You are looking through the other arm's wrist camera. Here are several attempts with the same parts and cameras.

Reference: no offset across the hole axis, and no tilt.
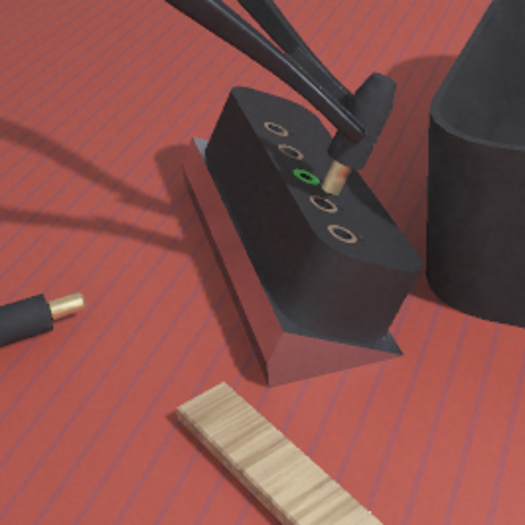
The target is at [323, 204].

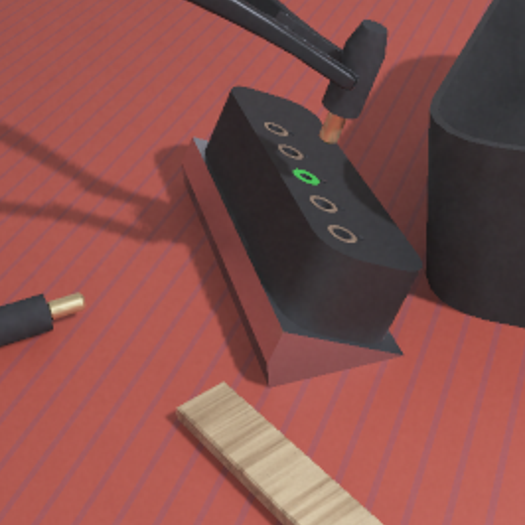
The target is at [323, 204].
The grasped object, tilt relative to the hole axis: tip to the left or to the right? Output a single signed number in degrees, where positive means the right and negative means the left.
2.2
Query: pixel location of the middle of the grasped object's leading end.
[327, 139]
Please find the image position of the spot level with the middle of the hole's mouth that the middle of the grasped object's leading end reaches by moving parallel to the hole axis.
[302, 192]

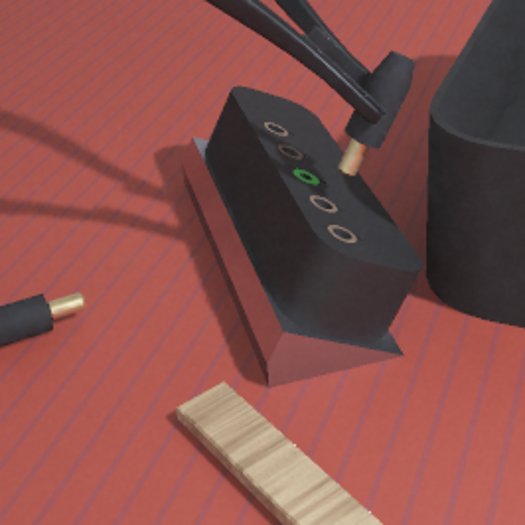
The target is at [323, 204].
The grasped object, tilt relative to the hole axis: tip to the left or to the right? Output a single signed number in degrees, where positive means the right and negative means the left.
-0.3
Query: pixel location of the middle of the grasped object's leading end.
[345, 172]
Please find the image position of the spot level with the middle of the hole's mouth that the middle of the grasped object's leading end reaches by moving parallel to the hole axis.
[329, 205]

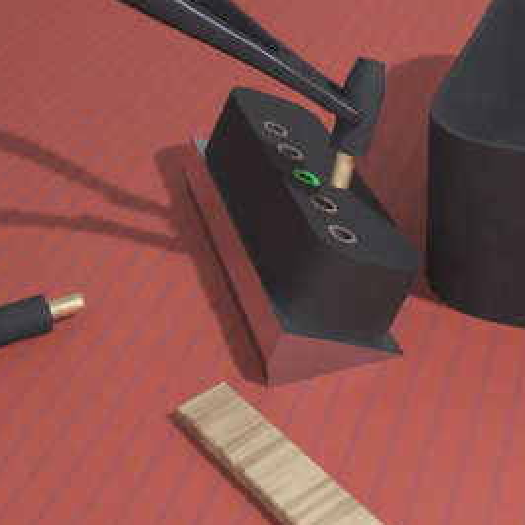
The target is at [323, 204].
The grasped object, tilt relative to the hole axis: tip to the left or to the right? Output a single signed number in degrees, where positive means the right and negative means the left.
10.8
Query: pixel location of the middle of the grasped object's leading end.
[338, 187]
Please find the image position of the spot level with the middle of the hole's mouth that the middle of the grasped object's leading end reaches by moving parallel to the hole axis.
[326, 211]
